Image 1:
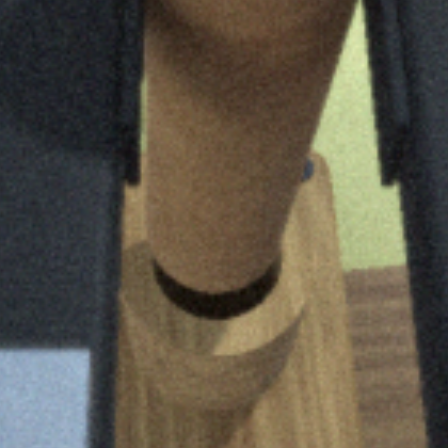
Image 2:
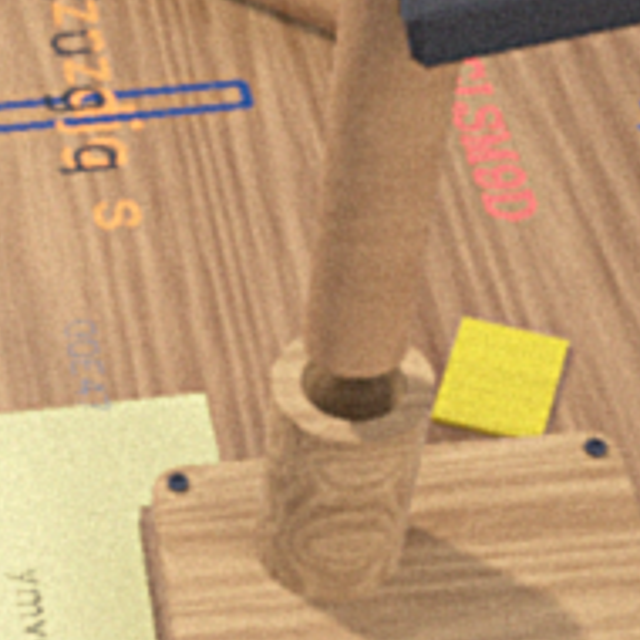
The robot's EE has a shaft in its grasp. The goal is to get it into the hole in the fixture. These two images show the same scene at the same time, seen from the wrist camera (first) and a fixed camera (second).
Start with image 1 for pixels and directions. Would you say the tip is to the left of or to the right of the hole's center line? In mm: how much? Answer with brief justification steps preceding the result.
Tip at (214, 226), hole at (216, 253)
Gap along the axis ≈ 9.9 mm
Pushed straight in, it lands at (213, 247)
Its miss has a component of 3.9 px left
Scale that way ≈ 7.01 px/mm
Offset = 3.9 / 7.01 = 0.6 mm
Answer: left, 0.6 mm
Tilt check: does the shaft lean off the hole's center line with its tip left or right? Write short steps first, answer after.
Tip at (214, 226)
50 mm back along its center line: (236, 81)
If it were straight, that would be at (222, 81)
The difference has a component of 13.9 px right
At about 9.84 px/mm, that's 13.9 / 9.84 = 1.4 mm
Its back end leans asin(1.4 / 50) = 2° that way, so its tip points left
Answer: left
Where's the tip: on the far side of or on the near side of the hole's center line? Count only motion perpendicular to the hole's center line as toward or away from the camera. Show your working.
Image 1: tip at (214, 226), hole at (216, 253)
Image 2: tip at (355, 344), hole at (353, 382)
Let g be the gap along the axis, d the offset away from image 1's camera, and s the offset to the right in image 1
s ≈ -0.6 mm
In image 1 it looks 3.5 mm out along the axis: 0.27 g + 0.96 d + 0.01 s = 3.5
In image 2 it looks 6.4 mm out along the axis: 0.7 g - 0.12 d + 0.71 s = 6.4
Solving: g = 9.9 mm, d = 0.9 mm
Answer: far side
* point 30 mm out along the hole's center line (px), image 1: (221, 185)
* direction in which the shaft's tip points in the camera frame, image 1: [-0.03, 0.46, 0.89]
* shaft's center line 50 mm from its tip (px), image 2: (391, 98)
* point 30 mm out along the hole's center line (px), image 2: (374, 253)
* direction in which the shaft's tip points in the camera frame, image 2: [0.02, 0.57, 0.82]
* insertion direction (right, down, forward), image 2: [0.02, 0.54, 0.84]
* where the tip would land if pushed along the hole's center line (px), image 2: (348, 384)
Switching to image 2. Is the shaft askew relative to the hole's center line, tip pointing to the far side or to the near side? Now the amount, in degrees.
near side, 2°
